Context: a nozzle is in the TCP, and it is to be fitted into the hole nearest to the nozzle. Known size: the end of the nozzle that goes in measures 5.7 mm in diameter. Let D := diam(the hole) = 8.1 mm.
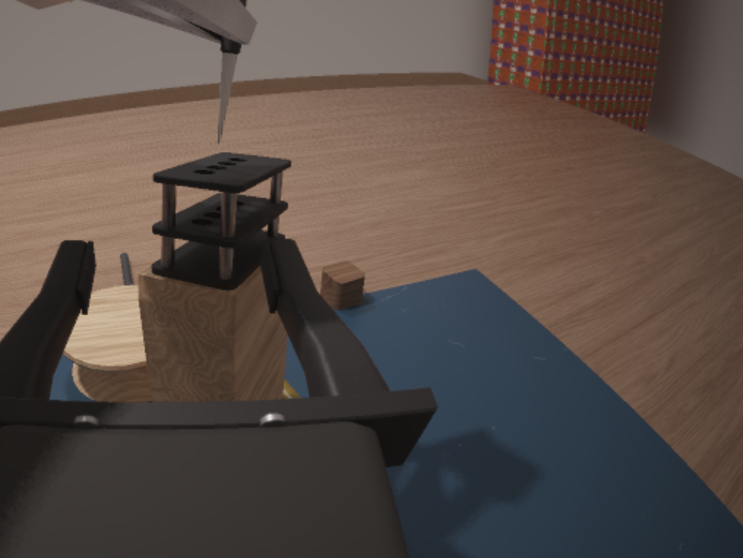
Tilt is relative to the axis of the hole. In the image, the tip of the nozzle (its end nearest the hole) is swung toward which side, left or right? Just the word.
left
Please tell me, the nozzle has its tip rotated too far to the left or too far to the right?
Too far to the left.
